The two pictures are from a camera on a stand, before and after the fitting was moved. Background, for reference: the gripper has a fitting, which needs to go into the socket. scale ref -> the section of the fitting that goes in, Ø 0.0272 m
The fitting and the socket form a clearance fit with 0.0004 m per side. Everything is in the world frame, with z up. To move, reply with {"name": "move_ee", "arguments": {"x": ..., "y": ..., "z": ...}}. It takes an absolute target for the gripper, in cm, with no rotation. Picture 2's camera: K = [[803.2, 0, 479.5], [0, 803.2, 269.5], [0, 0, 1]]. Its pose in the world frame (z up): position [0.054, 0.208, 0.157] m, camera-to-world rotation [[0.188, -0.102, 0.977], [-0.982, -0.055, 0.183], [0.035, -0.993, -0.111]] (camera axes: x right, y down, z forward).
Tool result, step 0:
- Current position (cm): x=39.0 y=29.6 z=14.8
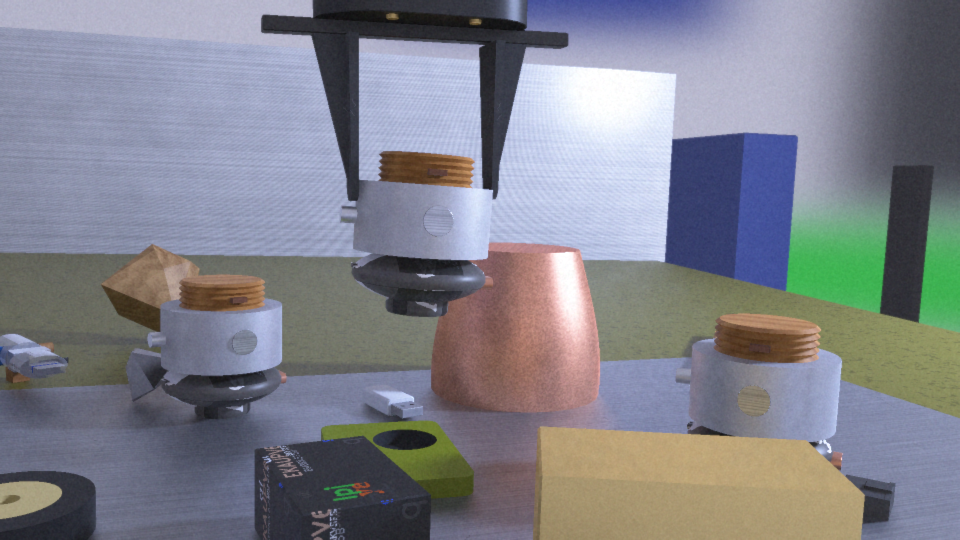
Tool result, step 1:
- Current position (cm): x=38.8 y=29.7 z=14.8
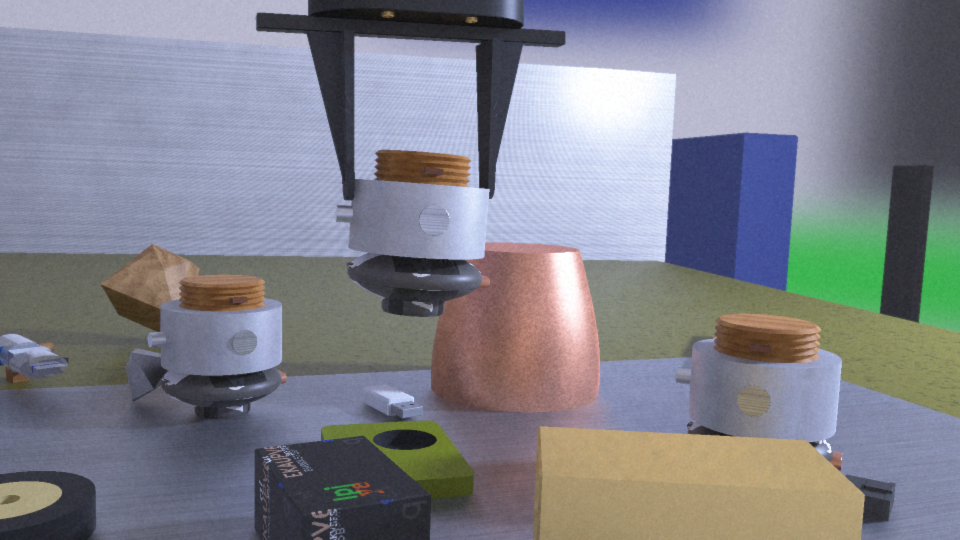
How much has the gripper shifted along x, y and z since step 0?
x=-0.2 y=0.1 z=0.0

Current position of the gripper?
x=38.8 y=29.7 z=14.8

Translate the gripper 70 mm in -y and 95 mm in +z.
{"name": "move_ee", "arguments": {"x": 38.8, "y": 22.7, "z": 24.3}}
